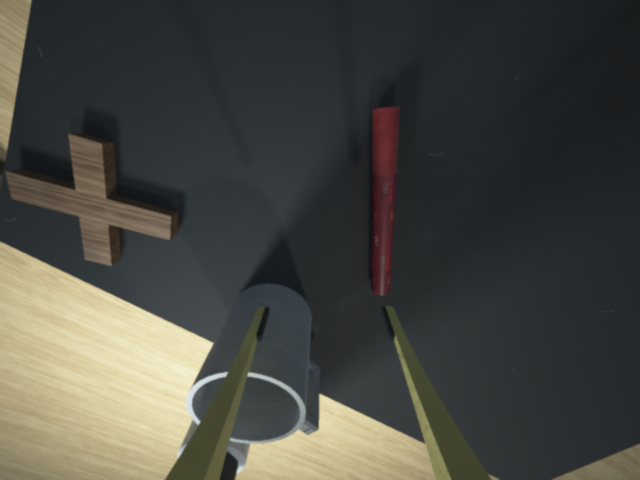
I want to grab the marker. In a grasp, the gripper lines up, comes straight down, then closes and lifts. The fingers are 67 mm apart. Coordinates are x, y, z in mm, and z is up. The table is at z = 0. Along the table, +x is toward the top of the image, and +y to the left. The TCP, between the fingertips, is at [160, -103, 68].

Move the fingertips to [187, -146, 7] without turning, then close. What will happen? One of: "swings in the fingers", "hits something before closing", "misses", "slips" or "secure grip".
secure grip

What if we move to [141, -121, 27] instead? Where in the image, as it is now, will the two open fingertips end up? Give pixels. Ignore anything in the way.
[304, 293] and [389, 292]

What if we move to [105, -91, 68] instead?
[260, 371] and [356, 370]
